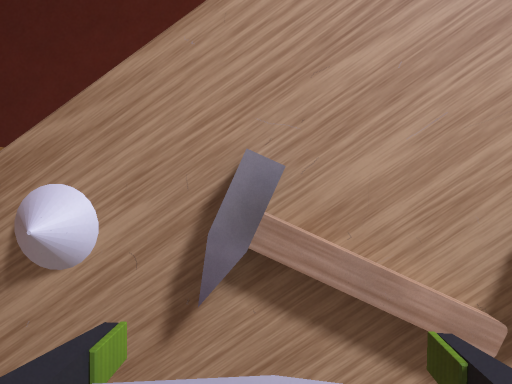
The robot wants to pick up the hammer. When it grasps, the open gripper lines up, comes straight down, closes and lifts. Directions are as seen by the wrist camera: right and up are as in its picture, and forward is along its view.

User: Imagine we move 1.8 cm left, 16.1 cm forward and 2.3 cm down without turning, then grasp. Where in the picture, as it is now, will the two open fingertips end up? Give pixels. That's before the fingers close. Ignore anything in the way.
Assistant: (175, 288) and (300, 291)

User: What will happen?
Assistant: It swings in the fingers, since they grip too far from its center of mass.
